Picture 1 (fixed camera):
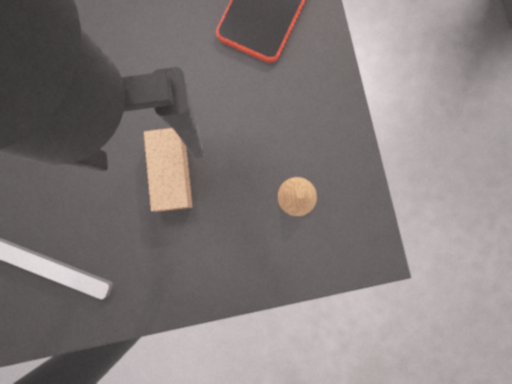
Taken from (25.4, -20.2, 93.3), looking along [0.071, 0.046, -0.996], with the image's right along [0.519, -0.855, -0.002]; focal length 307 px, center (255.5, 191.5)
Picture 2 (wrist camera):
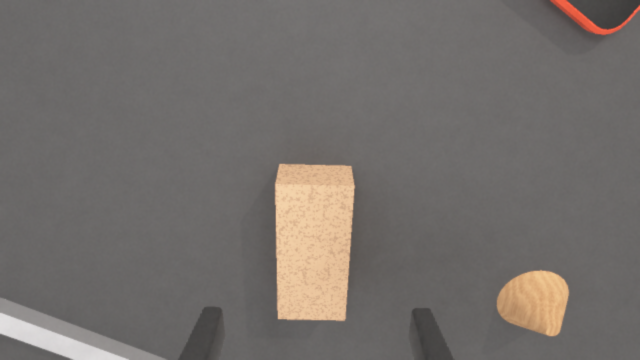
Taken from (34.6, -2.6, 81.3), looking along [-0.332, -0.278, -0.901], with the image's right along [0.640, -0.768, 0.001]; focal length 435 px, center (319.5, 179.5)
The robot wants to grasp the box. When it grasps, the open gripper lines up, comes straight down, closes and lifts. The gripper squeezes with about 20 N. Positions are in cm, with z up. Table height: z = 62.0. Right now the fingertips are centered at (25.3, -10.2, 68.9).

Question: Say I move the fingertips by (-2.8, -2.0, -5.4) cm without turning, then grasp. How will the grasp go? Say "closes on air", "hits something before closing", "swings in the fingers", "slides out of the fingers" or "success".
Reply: success

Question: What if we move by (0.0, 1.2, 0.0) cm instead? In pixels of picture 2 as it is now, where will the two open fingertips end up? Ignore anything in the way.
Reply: (197, 308) and (387, 309)

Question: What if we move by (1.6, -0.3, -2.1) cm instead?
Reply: (263, 266) and (434, 267)

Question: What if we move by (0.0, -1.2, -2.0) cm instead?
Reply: (257, 302) and (421, 303)

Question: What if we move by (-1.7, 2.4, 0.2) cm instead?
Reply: (142, 321) and (331, 322)
